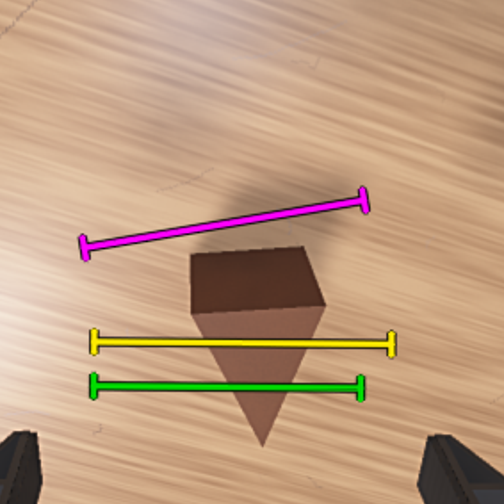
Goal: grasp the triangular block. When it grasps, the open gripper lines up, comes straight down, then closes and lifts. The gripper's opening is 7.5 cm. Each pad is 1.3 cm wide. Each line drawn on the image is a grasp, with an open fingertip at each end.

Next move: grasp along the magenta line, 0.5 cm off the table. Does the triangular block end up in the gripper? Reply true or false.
false
